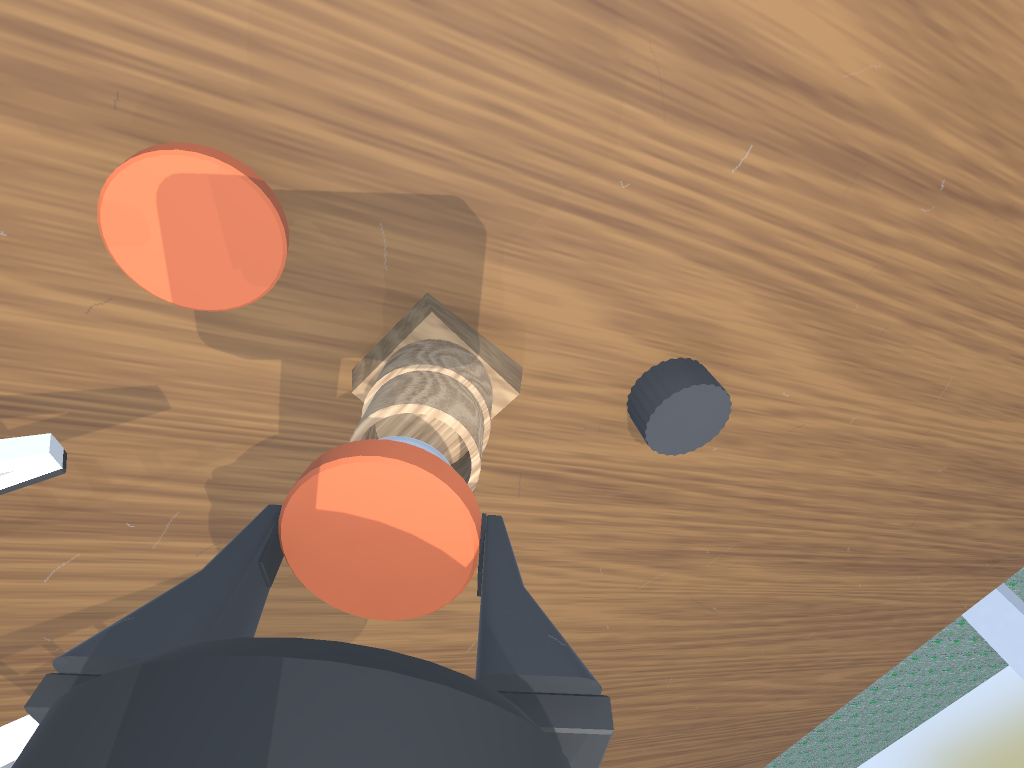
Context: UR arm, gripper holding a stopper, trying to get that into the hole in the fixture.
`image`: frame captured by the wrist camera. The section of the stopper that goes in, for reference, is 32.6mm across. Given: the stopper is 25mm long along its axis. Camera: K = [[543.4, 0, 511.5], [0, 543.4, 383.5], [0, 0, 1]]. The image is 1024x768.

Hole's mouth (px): [413, 464]
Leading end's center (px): [402, 485]
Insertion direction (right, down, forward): [0.00, -0.39, 0.92]
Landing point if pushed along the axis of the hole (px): [409, 463]
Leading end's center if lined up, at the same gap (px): [407, 486]
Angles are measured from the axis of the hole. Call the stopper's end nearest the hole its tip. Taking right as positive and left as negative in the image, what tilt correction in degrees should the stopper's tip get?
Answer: -2°
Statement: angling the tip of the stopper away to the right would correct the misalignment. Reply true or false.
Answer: false
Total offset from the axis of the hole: 1.3 mm
